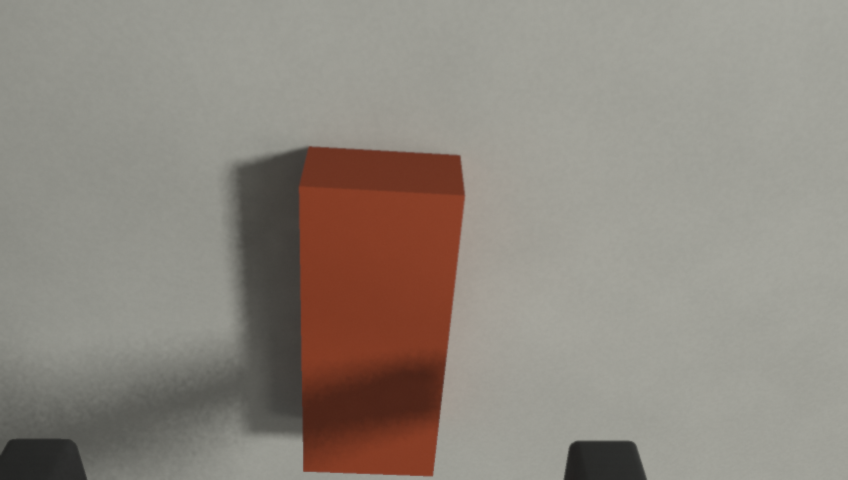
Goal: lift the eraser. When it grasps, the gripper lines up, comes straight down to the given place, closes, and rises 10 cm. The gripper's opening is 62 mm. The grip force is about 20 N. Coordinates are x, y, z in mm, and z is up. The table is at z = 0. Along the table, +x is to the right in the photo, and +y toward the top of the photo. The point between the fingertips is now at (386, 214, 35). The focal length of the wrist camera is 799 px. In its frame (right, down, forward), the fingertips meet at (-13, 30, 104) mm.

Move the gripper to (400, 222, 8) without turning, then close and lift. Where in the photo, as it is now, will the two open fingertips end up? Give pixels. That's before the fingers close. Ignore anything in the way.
(230, 293) and (634, 296)

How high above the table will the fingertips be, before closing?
8 mm

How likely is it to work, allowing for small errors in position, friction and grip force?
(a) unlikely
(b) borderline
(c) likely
c
